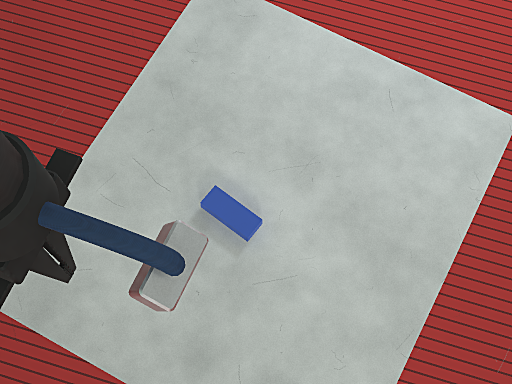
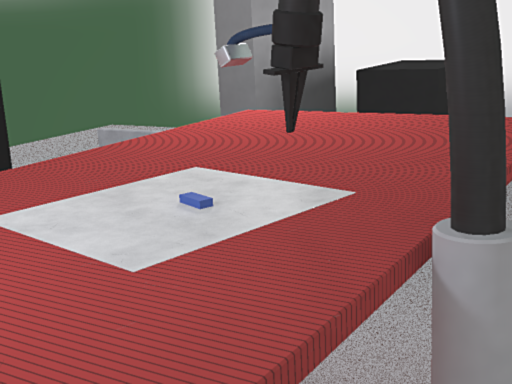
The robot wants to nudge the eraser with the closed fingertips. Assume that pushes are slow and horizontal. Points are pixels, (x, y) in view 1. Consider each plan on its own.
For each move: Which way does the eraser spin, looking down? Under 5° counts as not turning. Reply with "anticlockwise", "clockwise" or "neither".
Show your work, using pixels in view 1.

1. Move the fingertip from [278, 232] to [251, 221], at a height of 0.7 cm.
Center of mass: [231, 213]
The line of the push goes through the center of mass.
That leaves almost no lever to turn it.
Answer: neither

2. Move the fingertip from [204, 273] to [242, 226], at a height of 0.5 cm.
Center of mass: [231, 213]
Looking along the push, its line passes 1.5 cm right of the center of mass.
Pushing on the right turns it counterclockwise.
Answer: anticlockwise

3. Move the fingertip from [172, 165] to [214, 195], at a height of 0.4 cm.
Center of mass: [231, 213]
Looking along the push, its line passes 0.4 cm left of the center of mass.
That leaves almost no lever to turn it.
Answer: neither

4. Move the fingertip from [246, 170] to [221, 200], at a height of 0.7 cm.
Center of mass: [231, 213]
Looking along the push, its line passes 1.4 cm right of the center of mass.
Pushing on the right turns it counterclockwise.
Answer: anticlockwise

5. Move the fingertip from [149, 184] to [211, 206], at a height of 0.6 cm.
Center of mass: [231, 213]
Looking along the push, its line passes 0.1 cm right of the center of mass.
That leaves almost no lever to turn it.
Answer: neither
